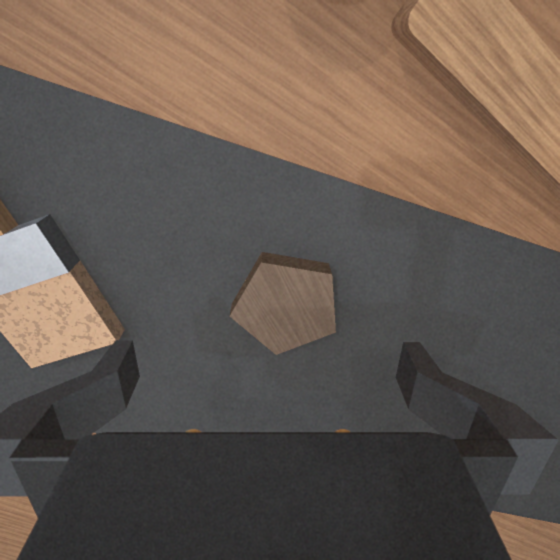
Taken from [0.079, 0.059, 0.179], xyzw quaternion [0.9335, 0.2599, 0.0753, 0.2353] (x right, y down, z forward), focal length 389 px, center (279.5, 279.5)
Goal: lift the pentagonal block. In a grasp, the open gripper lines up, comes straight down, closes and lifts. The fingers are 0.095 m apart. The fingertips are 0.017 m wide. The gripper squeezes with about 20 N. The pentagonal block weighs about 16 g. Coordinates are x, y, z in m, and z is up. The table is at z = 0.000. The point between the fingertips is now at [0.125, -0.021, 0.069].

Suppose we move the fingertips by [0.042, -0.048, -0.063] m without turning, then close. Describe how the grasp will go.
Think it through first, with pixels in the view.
Open fingertips: [208, 371] and [371, 372]
Their height above the table: 0.006 m
Way in: clear.
Between the pads: nothing. They close 0.010 m to the side of it.
Answer: The fingers miss it, and close on air.
